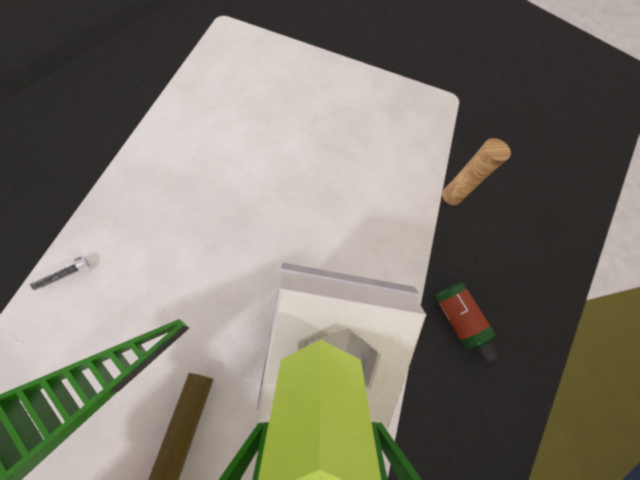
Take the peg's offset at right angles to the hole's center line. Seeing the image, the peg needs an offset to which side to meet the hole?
The right
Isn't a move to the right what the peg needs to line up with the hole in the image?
Yes
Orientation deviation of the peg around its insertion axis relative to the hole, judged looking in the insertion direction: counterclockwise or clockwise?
counterclockwise
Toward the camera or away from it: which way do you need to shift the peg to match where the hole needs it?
Away
